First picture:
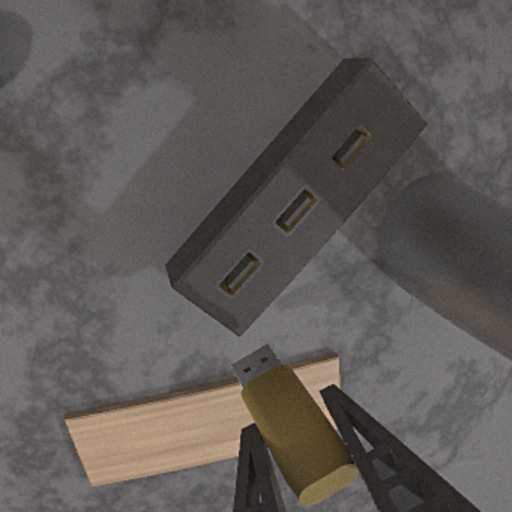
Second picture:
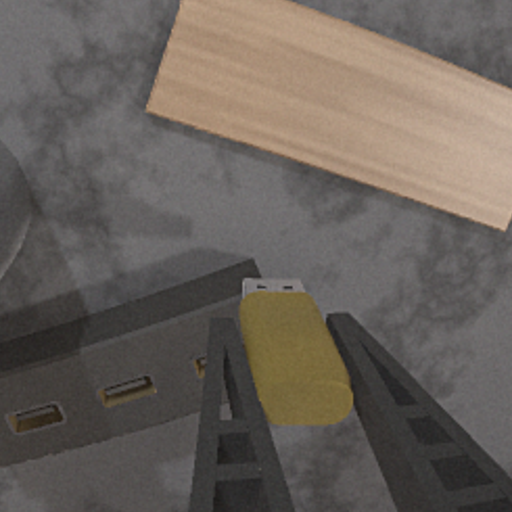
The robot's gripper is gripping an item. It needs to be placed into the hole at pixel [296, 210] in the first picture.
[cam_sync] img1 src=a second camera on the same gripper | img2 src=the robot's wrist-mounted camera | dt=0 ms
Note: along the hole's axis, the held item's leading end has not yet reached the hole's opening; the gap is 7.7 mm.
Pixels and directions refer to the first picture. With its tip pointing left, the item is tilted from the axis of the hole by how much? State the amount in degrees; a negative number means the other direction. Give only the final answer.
+5.2
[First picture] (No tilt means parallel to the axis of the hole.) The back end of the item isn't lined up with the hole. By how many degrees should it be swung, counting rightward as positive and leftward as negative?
-5.2°
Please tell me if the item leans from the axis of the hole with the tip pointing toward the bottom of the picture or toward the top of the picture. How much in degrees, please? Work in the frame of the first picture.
Up, 1.1°
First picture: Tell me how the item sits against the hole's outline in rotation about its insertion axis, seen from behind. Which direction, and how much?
Clockwise, 21.5 degrees
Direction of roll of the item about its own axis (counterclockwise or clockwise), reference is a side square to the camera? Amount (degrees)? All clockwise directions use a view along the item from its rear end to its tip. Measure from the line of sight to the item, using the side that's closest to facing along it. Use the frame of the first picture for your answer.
Clockwise, 2.4°
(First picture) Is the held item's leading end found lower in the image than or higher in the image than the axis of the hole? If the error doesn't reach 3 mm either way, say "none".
Lower
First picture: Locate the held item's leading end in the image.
(251, 359)
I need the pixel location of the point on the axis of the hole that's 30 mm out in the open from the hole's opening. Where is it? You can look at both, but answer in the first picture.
(342, 247)
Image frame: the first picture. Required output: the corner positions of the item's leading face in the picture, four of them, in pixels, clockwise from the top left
(230, 364), (267, 342), (273, 354), (236, 375)
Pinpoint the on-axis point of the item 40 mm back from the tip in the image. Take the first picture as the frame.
(310, 454)
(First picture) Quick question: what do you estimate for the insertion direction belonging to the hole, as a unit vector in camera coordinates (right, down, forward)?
[-0.10, -0.38, 0.92]
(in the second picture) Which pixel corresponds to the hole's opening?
(127, 392)
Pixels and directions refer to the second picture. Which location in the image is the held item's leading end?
(271, 288)
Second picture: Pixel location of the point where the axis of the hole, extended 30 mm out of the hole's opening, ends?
(124, 470)
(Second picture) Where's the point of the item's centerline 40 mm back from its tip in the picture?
(297, 373)
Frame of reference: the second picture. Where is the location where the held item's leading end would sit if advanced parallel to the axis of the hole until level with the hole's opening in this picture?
(265, 274)
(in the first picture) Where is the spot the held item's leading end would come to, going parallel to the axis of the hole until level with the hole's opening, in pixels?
(245, 345)
